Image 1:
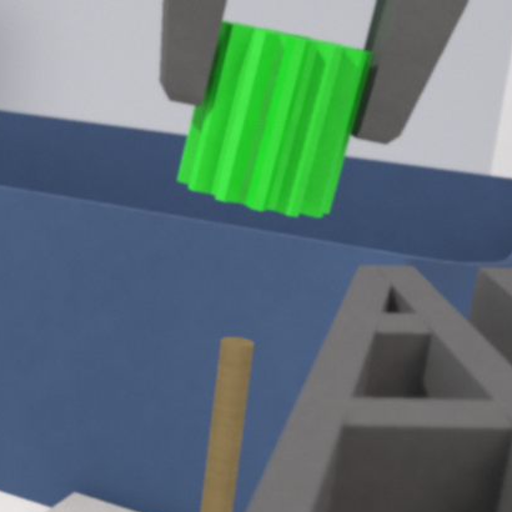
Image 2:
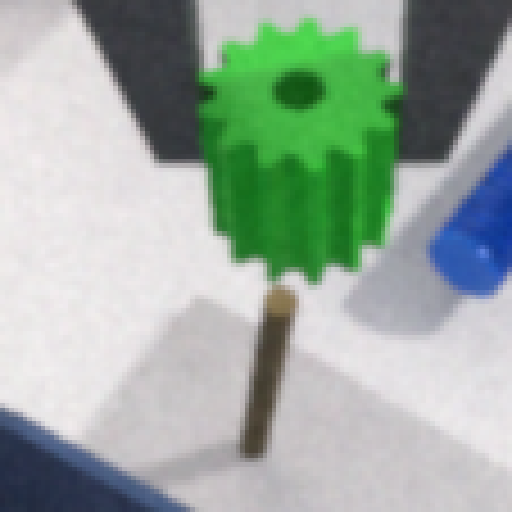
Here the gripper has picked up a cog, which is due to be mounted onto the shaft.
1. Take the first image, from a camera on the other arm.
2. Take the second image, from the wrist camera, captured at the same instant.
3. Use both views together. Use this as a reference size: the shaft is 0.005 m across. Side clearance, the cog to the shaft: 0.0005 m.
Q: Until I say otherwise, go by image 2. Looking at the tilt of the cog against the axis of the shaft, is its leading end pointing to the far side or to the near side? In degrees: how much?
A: near side, 1°

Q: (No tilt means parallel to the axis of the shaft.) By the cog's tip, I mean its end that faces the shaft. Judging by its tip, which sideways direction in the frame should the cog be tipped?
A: Left

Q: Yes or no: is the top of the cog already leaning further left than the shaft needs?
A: yes
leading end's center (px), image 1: x=252, y=195
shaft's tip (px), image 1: x=237, y=341
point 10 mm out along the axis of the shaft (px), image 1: x=245, y=279
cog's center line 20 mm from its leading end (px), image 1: x=286, y=61
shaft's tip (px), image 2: x=281, y=300
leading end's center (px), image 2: x=302, y=211
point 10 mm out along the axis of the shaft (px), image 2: x=288, y=263
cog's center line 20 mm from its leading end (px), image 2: x=300, y=110
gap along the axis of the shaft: 23 mm
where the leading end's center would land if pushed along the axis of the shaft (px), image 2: x=284, y=301
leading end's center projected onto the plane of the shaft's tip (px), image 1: x=234, y=341
